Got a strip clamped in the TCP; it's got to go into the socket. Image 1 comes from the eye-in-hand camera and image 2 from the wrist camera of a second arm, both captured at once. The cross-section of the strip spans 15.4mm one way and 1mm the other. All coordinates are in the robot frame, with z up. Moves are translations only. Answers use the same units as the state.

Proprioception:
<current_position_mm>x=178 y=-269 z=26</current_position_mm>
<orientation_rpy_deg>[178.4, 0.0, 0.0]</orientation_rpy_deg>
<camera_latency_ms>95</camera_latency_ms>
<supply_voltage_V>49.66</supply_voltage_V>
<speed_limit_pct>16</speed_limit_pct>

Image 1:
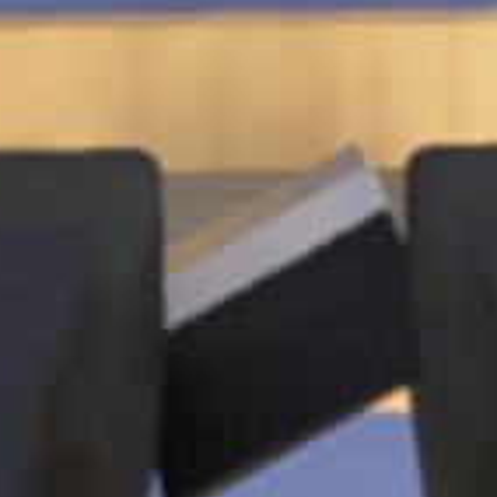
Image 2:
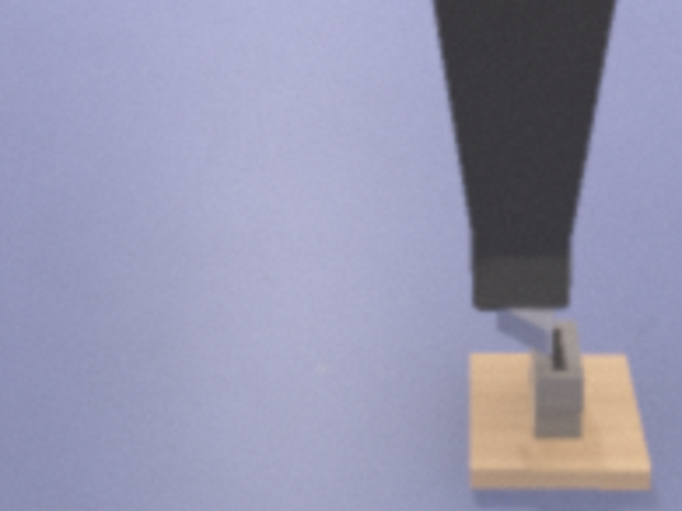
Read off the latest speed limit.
16%

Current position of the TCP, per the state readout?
x=178 y=-269 z=26

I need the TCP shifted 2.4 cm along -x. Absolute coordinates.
x=154 y=-269 z=26
